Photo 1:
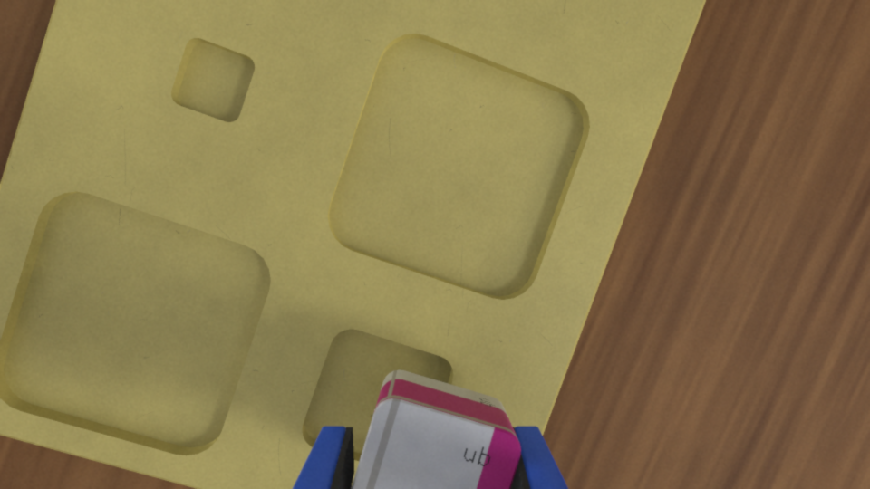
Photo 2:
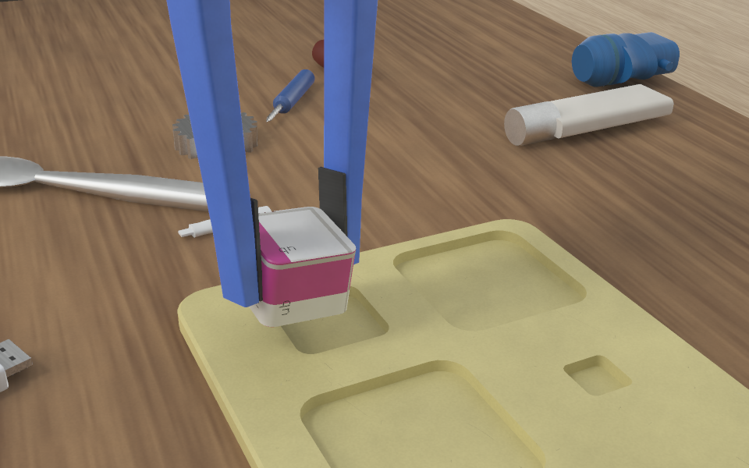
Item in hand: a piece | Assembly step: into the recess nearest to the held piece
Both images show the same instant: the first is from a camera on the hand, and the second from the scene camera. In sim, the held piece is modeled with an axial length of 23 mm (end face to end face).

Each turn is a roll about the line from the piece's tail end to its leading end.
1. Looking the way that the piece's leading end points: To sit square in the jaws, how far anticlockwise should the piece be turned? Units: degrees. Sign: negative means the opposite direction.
16.7
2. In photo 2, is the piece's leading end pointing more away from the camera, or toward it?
Away
